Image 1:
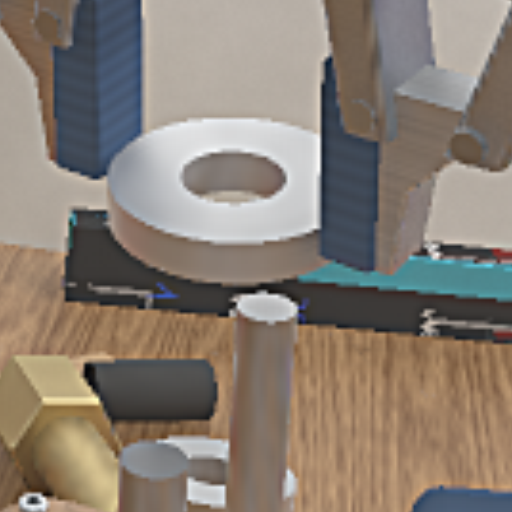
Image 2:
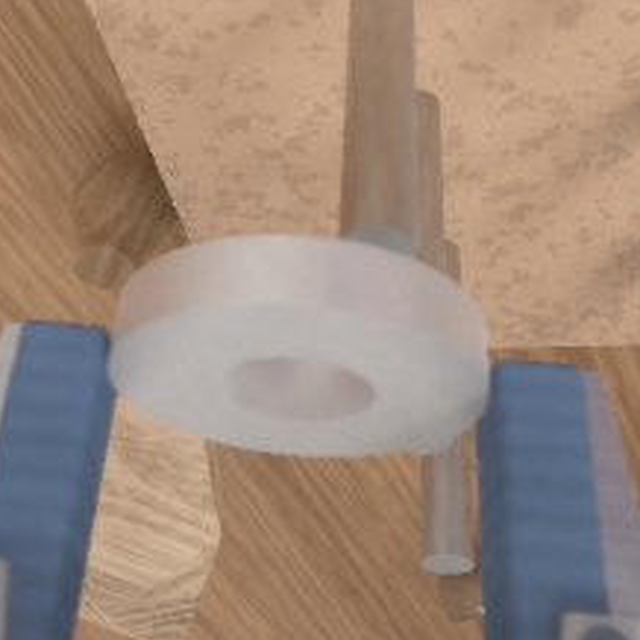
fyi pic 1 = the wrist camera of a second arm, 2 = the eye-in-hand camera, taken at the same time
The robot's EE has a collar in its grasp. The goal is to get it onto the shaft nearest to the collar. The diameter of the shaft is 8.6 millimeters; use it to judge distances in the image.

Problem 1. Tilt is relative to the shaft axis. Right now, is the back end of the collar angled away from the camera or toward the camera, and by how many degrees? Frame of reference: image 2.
Away from the camera, 6 degrees
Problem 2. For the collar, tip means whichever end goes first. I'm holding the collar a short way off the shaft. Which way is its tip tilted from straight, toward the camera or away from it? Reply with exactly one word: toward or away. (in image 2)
toward
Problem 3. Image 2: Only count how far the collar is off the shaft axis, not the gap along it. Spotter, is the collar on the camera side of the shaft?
Yes
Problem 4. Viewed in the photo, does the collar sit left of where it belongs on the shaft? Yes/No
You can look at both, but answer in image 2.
Yes
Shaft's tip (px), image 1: [267, 307]
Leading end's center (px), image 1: [233, 217]
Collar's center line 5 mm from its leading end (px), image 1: [233, 187]
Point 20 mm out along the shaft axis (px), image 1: [275, 178]
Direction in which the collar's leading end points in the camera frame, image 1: [0.04, 0.93, 0.37]
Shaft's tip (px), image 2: [377, 250]
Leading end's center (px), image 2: [300, 324]
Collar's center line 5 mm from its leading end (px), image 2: [297, 373]
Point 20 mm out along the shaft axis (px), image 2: [374, 428]
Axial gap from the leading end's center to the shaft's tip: 10.9 mm
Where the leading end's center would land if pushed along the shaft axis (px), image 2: [307, 233]
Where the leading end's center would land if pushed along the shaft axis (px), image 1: [229, 286]
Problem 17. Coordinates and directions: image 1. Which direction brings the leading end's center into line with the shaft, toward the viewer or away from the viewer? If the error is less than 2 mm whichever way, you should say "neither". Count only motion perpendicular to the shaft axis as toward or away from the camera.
Toward
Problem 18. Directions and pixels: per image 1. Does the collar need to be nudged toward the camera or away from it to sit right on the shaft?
Toward it
